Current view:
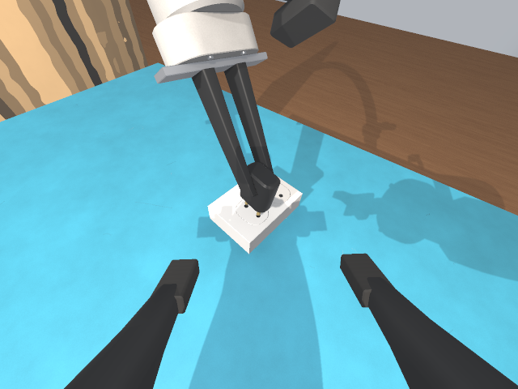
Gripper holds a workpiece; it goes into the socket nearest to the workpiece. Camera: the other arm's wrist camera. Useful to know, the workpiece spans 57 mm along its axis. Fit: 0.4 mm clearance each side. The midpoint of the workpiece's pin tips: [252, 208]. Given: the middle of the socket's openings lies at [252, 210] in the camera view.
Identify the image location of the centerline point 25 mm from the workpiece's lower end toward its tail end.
[256, 194]

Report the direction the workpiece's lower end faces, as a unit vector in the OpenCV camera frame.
[-0.21, 0.63, 0.75]

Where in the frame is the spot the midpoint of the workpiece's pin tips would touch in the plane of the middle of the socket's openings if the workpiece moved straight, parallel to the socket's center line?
[252, 210]

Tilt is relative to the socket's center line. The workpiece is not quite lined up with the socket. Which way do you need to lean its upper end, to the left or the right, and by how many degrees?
To the left, 9°

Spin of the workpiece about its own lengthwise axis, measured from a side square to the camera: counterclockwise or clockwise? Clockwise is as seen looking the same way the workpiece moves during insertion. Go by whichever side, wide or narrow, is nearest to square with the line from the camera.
Clockwise

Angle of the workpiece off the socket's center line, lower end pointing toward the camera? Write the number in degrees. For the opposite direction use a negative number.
1
